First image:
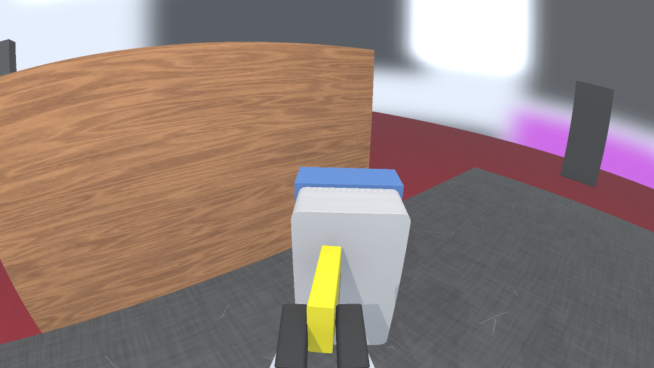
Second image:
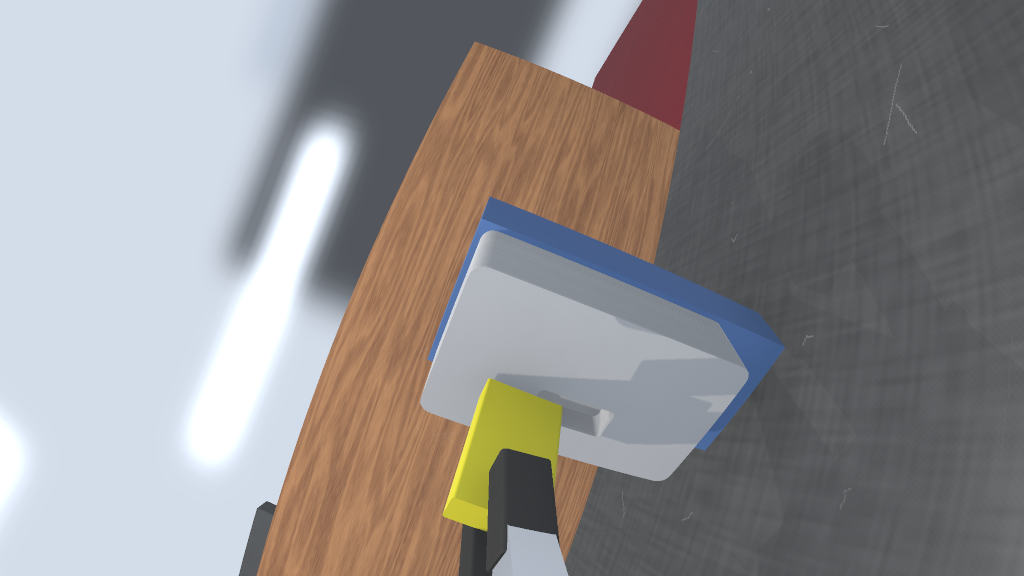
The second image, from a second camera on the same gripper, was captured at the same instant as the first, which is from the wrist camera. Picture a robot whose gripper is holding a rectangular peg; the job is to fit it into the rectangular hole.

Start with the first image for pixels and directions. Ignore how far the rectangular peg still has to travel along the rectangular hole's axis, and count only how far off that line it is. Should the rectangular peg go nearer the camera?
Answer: No
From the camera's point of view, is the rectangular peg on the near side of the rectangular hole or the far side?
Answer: The near side.
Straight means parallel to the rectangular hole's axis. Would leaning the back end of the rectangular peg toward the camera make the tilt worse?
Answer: Yes
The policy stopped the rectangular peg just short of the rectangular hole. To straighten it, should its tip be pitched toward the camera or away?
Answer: Its tip should be pitched toward the camera.
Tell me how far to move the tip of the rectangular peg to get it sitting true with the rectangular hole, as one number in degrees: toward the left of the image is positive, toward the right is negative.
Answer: 4°
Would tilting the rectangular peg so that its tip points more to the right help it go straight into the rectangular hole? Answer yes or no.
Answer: no
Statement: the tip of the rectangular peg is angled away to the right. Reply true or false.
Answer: true
